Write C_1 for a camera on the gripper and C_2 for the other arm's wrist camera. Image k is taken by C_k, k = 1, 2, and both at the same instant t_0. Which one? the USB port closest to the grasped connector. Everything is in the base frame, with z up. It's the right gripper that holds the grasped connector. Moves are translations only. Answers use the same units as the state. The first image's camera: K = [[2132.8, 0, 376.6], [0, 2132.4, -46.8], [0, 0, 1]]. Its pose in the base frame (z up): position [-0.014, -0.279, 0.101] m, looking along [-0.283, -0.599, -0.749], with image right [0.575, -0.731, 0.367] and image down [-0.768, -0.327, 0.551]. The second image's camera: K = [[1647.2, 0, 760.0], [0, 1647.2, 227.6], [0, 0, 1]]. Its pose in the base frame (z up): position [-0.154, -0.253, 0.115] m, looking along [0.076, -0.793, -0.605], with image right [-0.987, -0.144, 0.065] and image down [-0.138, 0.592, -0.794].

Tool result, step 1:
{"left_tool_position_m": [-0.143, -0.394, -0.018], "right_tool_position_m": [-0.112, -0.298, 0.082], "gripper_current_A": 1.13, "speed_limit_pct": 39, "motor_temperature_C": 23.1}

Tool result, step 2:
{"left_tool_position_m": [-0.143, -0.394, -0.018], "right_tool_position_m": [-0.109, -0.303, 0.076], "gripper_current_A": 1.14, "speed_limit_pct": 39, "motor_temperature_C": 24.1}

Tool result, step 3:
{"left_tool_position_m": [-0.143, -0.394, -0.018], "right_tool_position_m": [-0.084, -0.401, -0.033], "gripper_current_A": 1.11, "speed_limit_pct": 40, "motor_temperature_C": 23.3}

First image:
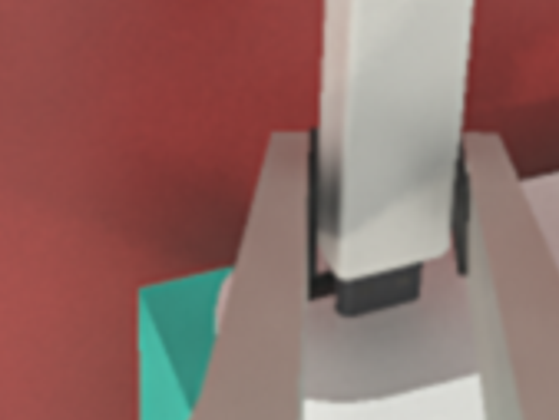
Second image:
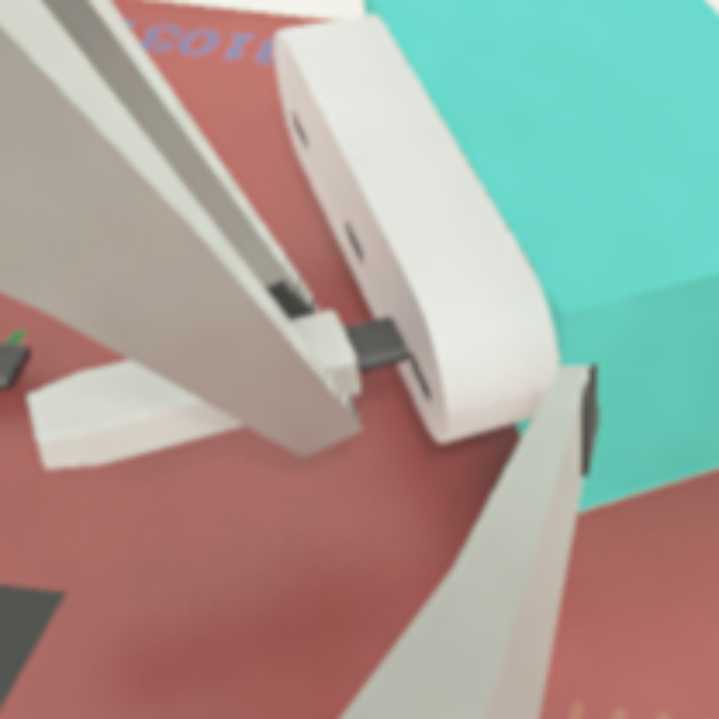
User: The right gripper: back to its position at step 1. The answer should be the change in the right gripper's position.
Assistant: [-0.028, 0.103, 0.115]
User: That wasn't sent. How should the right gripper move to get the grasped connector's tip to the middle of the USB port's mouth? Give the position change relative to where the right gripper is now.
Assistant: [-0.003, 0.001, -0.005]
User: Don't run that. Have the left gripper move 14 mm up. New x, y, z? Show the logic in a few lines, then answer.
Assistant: Now at [-0.143, -0.394, -0.018]
Move by [0.000, 0.000, 0.014]
x: -0.143 + 0.000 = -0.143
y: -0.394 + 0.000 = -0.394
z: -0.018 + 0.014 = -0.004
Final answer: [-0.143, -0.394, -0.004]
